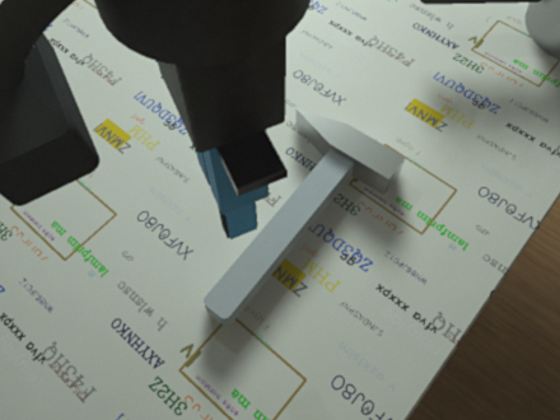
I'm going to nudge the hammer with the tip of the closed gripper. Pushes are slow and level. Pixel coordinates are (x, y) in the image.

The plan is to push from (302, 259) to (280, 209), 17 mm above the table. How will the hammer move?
It slides, and turns clockwise by about 20° (seen from above).
